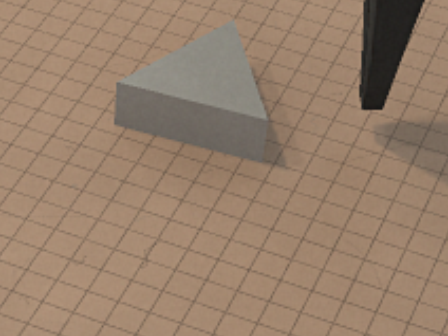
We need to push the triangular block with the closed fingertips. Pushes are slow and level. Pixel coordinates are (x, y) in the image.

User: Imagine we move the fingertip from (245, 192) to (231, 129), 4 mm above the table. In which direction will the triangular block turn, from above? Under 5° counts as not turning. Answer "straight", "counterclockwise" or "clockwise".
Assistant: counterclockwise
